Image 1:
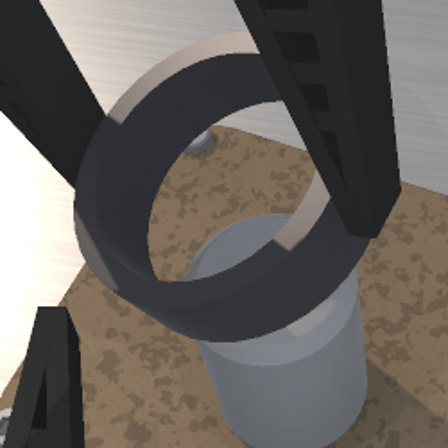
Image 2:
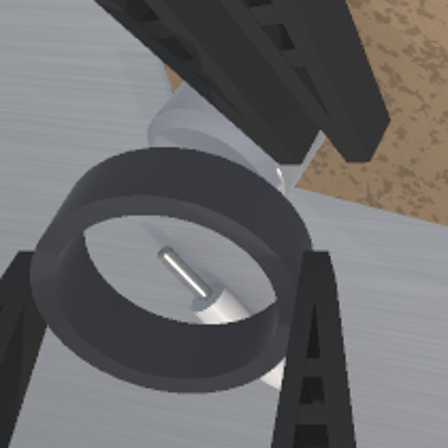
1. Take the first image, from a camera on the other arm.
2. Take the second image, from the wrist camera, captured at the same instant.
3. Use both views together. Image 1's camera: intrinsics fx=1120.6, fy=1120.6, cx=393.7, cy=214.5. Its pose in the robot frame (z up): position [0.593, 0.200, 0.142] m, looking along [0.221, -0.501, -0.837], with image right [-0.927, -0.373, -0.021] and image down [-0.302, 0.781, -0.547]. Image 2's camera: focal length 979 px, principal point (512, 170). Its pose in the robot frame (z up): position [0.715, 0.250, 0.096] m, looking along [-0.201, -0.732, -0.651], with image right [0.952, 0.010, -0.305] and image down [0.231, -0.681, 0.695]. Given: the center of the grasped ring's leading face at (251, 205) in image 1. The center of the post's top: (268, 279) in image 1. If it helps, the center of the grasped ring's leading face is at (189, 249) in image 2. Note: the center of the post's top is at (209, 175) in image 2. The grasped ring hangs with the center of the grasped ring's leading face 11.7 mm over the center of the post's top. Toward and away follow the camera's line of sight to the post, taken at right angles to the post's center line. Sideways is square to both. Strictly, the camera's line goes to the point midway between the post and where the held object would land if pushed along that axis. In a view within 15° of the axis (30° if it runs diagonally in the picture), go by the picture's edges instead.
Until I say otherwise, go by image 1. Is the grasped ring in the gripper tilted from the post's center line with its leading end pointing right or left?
Right
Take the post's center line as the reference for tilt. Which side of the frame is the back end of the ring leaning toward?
Left
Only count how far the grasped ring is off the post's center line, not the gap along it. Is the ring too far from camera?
Yes
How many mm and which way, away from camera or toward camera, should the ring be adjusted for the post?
4.2 mm toward the camera.
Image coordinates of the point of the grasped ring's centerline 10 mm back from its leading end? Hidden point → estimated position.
(212, 168)
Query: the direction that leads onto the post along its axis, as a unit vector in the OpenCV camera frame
[0.02, 0.55, 0.84]
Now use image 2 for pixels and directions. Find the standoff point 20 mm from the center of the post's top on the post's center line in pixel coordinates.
(138, 273)
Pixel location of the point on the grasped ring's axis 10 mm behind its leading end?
(170, 294)
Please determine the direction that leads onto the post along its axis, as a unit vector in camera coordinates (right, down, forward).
[0.31, -0.70, 0.65]
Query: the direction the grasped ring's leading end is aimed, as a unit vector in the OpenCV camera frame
[0.00, -0.57, 0.82]
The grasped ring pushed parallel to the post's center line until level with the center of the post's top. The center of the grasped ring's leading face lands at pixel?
(228, 193)
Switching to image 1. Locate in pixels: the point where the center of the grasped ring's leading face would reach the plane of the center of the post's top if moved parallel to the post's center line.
(262, 253)
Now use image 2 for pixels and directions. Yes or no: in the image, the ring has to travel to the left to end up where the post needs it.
Yes
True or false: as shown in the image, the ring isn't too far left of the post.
True
